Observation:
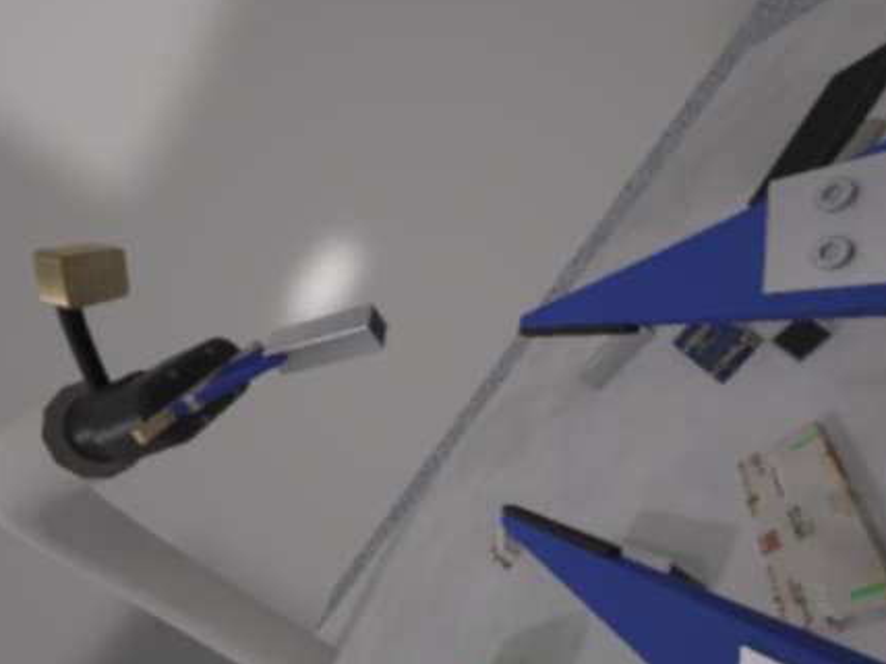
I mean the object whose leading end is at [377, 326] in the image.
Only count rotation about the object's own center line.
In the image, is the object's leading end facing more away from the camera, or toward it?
Toward
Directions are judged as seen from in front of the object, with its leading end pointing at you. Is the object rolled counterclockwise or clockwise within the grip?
Counterclockwise
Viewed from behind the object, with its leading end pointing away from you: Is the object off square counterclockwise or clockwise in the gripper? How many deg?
Clockwise, 24.7 degrees
